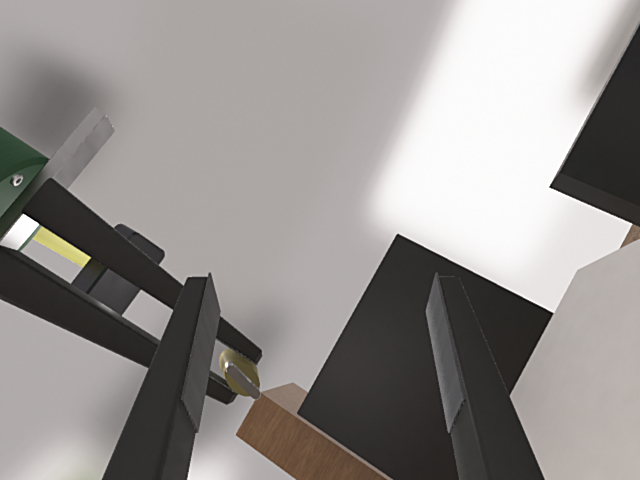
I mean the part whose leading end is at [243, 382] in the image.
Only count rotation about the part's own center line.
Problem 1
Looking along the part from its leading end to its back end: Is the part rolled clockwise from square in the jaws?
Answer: Yes
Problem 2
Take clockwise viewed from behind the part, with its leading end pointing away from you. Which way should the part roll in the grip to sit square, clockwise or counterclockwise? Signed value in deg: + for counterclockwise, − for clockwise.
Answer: -12
